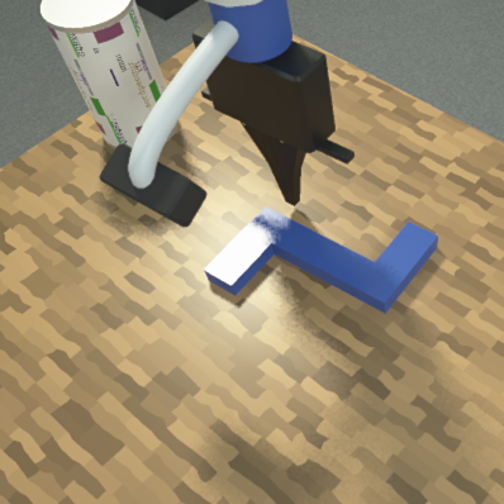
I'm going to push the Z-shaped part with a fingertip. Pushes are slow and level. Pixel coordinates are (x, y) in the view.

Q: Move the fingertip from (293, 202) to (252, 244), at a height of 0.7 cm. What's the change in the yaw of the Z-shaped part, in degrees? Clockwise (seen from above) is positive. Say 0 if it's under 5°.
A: -21
